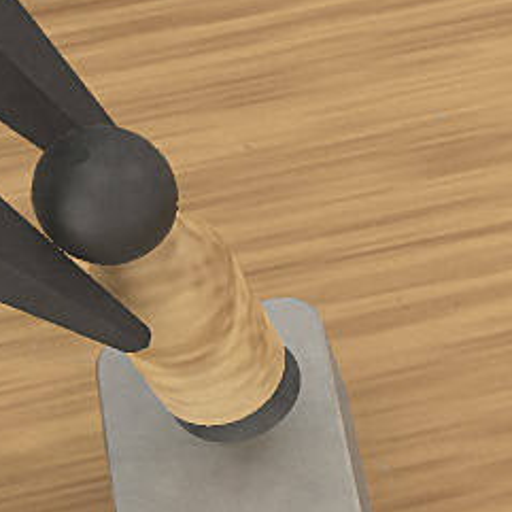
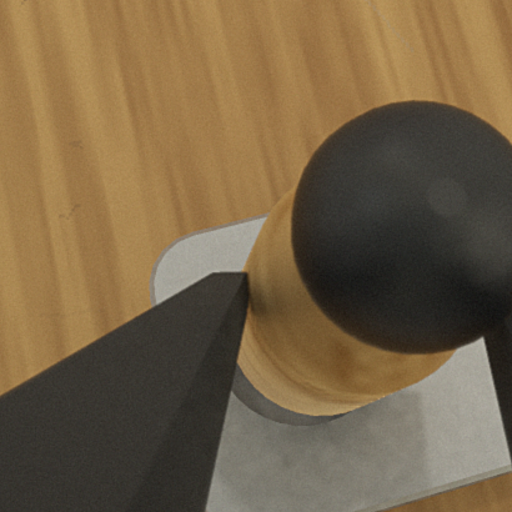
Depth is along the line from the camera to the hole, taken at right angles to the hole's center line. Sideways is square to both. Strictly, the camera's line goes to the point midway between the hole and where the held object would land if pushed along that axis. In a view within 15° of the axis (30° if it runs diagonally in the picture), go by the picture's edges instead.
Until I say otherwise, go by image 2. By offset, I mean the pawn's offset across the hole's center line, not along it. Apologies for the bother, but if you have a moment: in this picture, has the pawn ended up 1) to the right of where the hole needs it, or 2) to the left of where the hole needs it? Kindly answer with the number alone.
1

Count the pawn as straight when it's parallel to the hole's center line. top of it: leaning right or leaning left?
right

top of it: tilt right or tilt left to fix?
left

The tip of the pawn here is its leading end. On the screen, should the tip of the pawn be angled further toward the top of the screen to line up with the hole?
No
